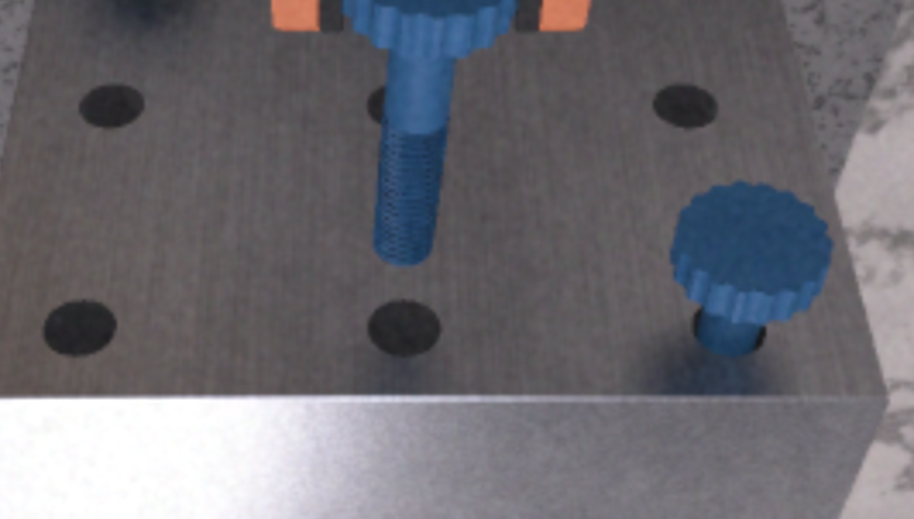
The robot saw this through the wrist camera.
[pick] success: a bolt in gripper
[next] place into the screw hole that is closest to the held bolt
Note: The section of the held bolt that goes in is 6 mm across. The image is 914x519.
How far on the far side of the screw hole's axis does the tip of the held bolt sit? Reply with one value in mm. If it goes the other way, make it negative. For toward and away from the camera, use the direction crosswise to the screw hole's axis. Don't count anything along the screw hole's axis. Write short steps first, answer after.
Tip at (402,245), screw hole at (404,327)
Gap along the axis ≈ 8.2 mm
Pushed straight in, it lands at (400,300)
Its miss has a component of 27.3 px further from the camera
Scale that way ≈ 7.69 px/mm
Offset = 27.3 / 7.69 = 3.6 mm
Final answer: 3.6
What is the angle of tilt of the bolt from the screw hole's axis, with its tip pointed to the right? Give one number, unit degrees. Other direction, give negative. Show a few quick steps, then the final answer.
Tip at (402,245)
20 mm back along its center line: (418,92)
If it were straight, that would be at (407,89)
The difference has a component of 11.0 px to the right
At about 11.56 px/mm, that's 11.0 / 11.56 = 1.0 mm
Its tail end leans asin(1.0 / 20) = 3° that way, so its tip points to the left
Final answer: -3
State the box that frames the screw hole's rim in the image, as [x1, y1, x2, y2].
[367, 300, 440, 356]
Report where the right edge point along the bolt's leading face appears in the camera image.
(432,247)
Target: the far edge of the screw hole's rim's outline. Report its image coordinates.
(405,299)
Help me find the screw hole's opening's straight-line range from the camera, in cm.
15.7 cm
